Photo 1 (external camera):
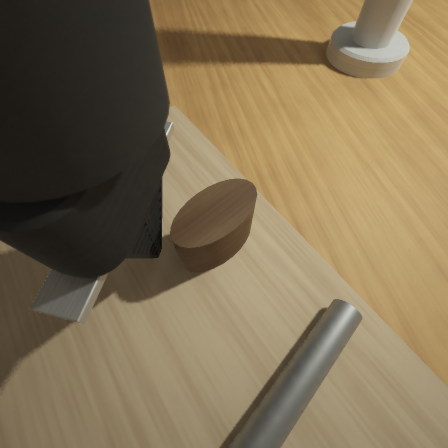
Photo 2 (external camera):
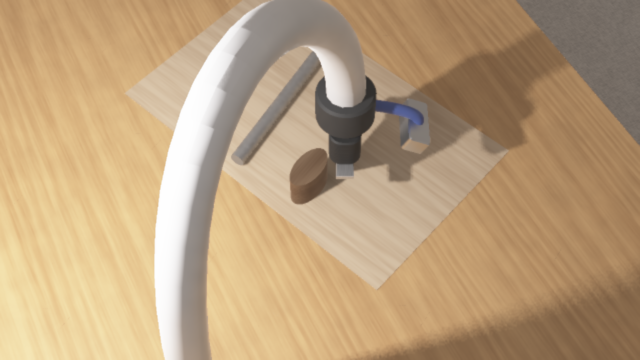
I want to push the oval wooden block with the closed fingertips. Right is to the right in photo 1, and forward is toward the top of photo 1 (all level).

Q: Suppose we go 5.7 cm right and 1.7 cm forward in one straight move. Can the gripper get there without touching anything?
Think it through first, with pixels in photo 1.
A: Path of the gripper's tip: (150, 251) to (229, 230)
Height above the table: 0.8 cm to 0.8 cm
After 1.2 cm, a finger hits the oval wooden block at (170, 227).
Answer: No
